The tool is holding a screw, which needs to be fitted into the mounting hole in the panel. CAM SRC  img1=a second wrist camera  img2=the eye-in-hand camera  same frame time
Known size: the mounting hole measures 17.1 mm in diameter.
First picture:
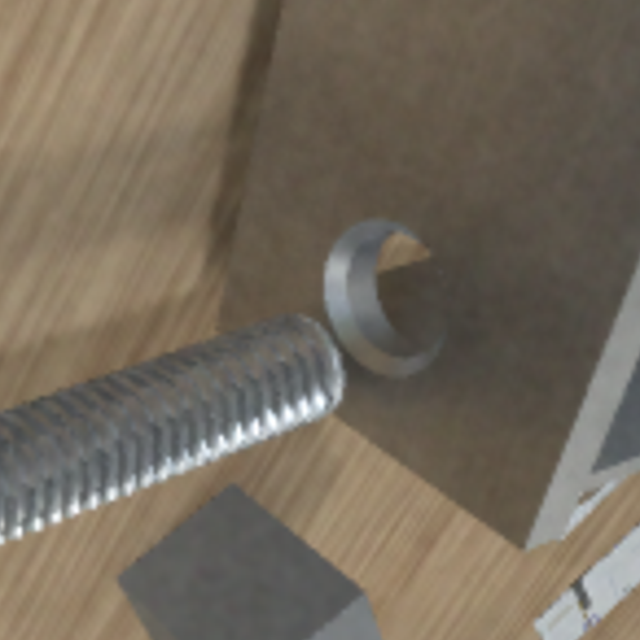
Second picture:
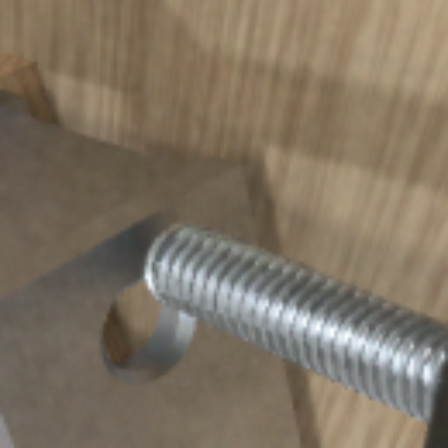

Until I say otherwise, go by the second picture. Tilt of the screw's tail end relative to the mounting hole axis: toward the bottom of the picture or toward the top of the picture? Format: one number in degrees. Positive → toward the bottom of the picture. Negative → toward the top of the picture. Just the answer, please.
2
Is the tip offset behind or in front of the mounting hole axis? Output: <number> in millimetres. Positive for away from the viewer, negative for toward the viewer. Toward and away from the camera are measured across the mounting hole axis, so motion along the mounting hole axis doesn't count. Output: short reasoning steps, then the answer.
The second picture: tip at (180, 262), mounting hole at (150, 329)
The first picture: tip at (302, 366), mounting hole at (384, 299)
Let g be the gap along the axis, d the offset away from the second picture's camera, and s the offset downward in the second picture
s ≈ -13.0 mm
In the second picture it looks -0.2 mm out along the axis: 0.72 g + 0.69 d + 0.03 s = -0.2
In the first picture it looks 5.7 mm across the axis (down is positive): -1.0 d - 0.05 s = 5.7
Solving: g = 5.1 mm, d = -5.0 mm
So: -5.0
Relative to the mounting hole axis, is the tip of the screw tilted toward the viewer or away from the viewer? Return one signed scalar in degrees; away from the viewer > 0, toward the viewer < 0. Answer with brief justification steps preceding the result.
If it were straight, the screw would be seen about 46° from end-on
It's seen about 44° from end-on
Its tail end leans 46 - 44 = 2° toward the viewer, so its tip points away from the viewer
So: 2
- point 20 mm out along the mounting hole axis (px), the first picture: (265, 334)
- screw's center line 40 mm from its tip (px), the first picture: (72, 450)
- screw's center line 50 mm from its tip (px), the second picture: (396, 355)
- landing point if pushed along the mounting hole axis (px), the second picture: (159, 255)
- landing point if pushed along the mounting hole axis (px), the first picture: (330, 357)
